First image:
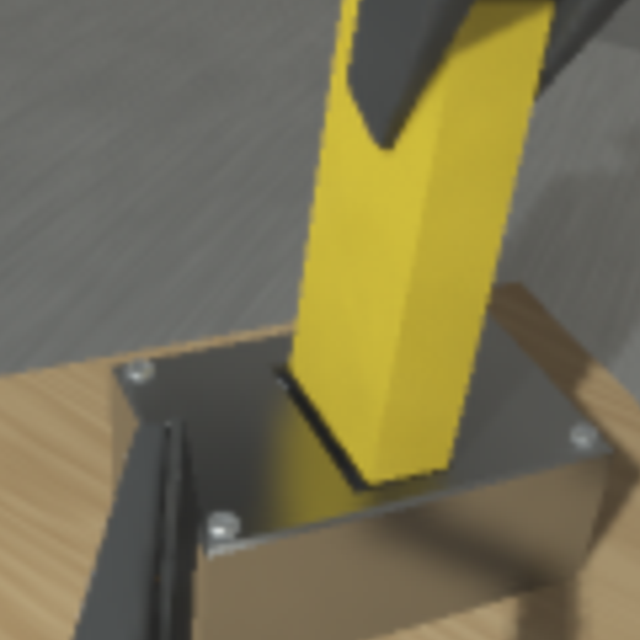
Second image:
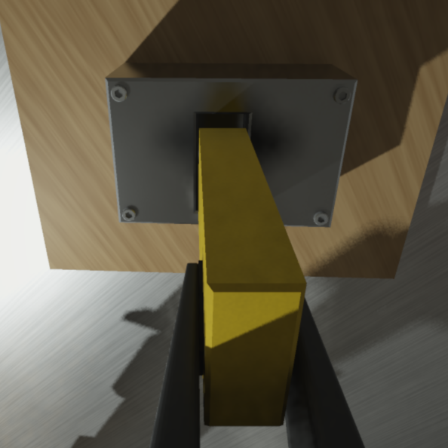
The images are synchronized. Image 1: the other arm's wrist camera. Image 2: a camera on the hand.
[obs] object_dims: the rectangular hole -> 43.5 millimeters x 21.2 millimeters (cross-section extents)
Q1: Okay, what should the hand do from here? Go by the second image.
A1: Swing the held rectangular piece's rear end 2.7° left, pivoting on its tip. Shift the held rectangular piece 3.4 mm to the near side. Then slide it straight in.
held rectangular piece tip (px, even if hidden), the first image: (365, 420)
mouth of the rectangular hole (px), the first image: (357, 416)
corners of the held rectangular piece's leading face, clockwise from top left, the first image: (296, 375), (360, 364), (438, 469), (370, 483)
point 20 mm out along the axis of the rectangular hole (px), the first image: (367, 342)
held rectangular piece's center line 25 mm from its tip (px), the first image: (383, 325)
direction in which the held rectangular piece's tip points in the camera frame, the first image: [-0.13, 0.83, 0.55]
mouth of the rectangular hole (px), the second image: (220, 166)
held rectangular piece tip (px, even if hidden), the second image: (220, 175)
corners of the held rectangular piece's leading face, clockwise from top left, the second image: (202, 130), (242, 130), (237, 215), (201, 215)
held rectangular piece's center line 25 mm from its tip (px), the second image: (224, 200)
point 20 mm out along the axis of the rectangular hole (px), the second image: (221, 185)
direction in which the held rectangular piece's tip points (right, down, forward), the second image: [0.00, -0.49, 0.87]
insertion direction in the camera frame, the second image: [0.05, -0.49, 0.87]
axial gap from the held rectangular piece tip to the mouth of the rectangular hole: 1.4 mm
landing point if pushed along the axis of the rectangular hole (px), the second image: (220, 173)
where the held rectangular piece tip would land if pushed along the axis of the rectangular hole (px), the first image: (364, 425)

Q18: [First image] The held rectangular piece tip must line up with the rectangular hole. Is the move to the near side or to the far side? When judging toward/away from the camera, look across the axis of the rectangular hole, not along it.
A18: far side
